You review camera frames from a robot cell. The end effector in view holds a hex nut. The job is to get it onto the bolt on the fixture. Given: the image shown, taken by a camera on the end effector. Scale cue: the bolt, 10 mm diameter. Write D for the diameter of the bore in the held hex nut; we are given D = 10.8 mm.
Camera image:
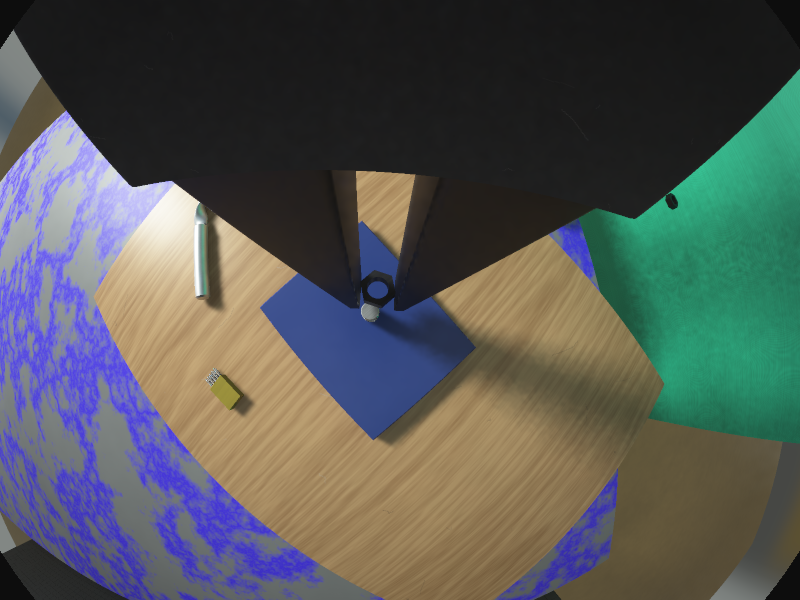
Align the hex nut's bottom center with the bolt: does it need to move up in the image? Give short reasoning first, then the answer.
Bottom at (377, 291), bolt at (370, 310)
Gap along the axis ≈ 4.7 mm
Pushed straight on, it lands at (377, 292)
Its miss has a component of 18.0 px up in the image
Scale that way ≈ 1.87 px/mm
Offset = 18.0 / 1.87 = 9.6 mm
So: no
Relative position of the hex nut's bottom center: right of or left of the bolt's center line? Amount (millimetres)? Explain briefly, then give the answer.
Bottom at (377, 291), bolt at (370, 310)
Gap along the axis ≈ 4.7 mm
Pushed straight on, it lands at (377, 292)
Its miss has a component of 7.3 px right
Scale that way ≈ 1.88 px/mm
Offset = 7.3 / 1.88 = 3.9 mm
So: 3.9 mm right
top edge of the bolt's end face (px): (370, 301)
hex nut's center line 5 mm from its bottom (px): (377, 289)
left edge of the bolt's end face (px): (361, 310)
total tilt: 3°
